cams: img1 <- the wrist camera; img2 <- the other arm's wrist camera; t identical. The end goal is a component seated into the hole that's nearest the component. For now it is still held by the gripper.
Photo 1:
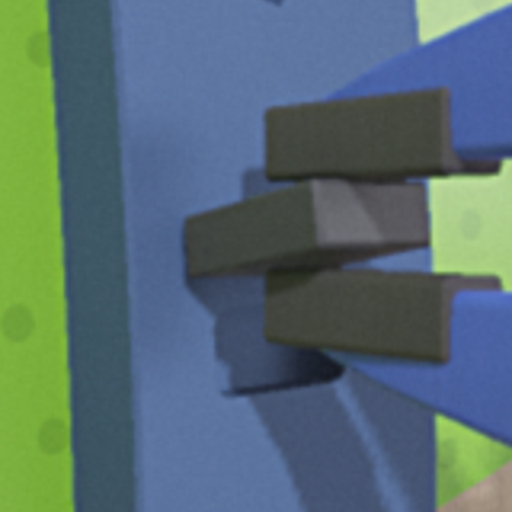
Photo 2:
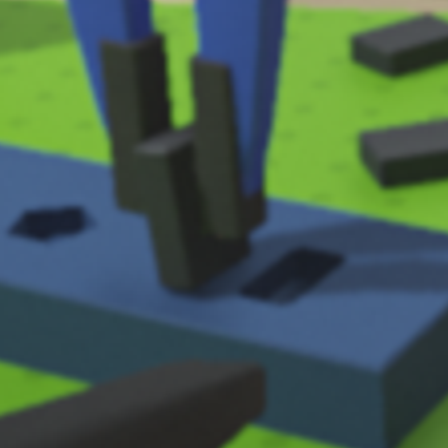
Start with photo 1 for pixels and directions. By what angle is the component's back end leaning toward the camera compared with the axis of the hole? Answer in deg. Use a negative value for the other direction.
-2
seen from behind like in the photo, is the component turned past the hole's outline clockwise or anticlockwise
clockwise
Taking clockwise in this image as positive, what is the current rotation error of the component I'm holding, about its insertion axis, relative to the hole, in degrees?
+4°
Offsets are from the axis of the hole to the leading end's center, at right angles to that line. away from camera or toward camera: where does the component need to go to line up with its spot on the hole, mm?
away from camera, 7.9 mm
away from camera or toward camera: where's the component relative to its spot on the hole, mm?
toward camera, 7.9 mm
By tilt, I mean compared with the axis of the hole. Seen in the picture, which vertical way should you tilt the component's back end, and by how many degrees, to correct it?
Down, 9°
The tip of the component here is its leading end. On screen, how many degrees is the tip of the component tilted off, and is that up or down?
9°, down
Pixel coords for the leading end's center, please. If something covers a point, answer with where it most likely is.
(240, 247)
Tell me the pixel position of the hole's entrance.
(282, 346)
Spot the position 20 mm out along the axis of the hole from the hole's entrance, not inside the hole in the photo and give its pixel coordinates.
(393, 359)
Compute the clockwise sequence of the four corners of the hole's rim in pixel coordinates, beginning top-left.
(212, 309), (344, 294), (347, 380), (215, 400)
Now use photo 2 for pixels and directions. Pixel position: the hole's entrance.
(292, 275)
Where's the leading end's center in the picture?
(207, 272)
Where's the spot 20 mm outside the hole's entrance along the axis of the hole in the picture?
(285, 161)
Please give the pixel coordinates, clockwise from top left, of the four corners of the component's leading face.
(164, 288), (222, 254), (249, 257), (192, 291)
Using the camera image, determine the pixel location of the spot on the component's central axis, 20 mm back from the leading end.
(184, 154)
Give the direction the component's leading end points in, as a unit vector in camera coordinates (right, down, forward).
[0.13, 0.95, 0.30]
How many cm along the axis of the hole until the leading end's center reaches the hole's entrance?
0.09 cm
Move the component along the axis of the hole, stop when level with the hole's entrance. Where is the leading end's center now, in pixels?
(208, 277)
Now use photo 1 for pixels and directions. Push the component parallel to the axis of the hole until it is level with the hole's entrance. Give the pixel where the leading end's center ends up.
(235, 247)
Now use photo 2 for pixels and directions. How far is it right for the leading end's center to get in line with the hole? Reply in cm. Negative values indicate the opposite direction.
1.35
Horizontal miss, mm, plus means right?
-13.5 mm
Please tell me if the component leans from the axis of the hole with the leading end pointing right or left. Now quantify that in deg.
right, 6°
